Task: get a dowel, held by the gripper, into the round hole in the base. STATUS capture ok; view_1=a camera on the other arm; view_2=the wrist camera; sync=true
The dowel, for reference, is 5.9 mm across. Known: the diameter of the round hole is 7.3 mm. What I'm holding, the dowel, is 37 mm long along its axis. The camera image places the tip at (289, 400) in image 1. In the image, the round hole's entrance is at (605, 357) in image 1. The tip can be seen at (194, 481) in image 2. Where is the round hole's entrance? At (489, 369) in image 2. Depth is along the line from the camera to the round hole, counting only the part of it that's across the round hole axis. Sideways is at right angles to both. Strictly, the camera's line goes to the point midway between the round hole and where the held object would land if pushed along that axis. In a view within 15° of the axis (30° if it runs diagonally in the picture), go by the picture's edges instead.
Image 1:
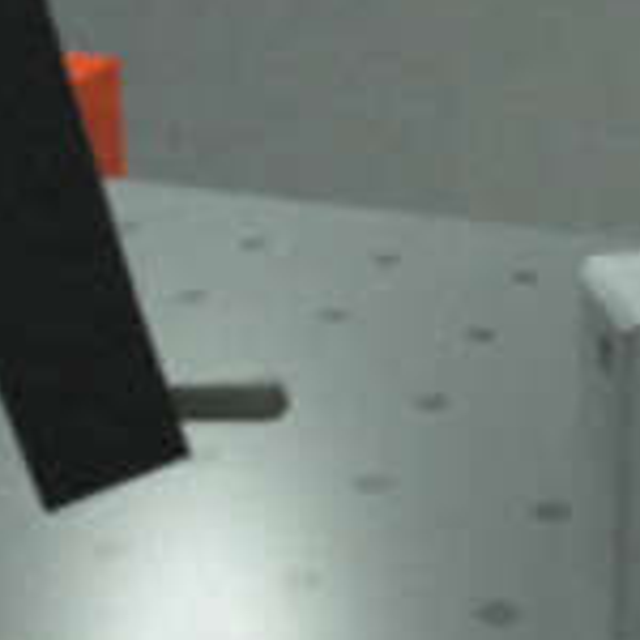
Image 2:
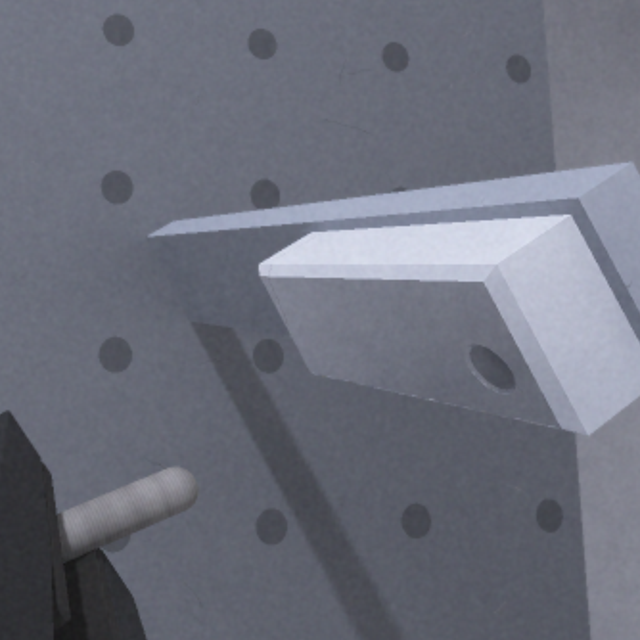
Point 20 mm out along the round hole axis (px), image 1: (476, 369)
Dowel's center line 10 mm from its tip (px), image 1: (221, 402)
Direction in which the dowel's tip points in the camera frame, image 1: [1.00, -0.01, 0.09]
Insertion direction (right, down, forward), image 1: [0.96, -0.05, 0.26]
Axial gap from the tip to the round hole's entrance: 47.1 mm
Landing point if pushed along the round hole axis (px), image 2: (434, 319)
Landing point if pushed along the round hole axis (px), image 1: (589, 371)
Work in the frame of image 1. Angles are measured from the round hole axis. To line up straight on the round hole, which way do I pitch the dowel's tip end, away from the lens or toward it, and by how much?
Away from the lens, 9°
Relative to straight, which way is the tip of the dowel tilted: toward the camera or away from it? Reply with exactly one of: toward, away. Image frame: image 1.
toward
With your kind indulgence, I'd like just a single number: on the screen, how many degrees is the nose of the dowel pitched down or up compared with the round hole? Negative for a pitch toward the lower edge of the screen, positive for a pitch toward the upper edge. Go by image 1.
-4°
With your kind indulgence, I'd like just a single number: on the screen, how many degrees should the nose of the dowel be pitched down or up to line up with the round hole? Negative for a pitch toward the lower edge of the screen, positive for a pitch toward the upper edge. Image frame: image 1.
+4°
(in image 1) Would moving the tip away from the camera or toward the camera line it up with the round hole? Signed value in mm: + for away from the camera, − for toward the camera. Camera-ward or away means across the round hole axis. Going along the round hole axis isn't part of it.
-9.8
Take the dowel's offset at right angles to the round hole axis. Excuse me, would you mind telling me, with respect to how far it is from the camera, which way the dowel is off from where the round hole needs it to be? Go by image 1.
Too far from the camera
